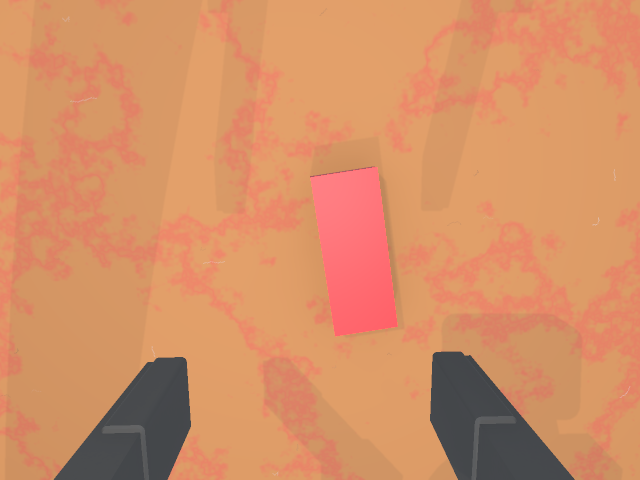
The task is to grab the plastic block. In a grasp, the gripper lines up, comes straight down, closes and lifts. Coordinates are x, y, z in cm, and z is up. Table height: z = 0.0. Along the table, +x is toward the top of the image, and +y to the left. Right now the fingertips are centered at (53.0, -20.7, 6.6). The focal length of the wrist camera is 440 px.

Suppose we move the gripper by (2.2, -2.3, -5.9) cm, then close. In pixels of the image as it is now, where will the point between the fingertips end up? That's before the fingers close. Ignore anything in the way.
(363, 271)

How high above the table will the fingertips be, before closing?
0.7 cm

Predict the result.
It's held firmly, and lifts cleanly.

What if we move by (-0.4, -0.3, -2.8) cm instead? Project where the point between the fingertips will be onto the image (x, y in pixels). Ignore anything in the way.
(319, 361)

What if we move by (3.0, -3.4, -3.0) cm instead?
(404, 269)
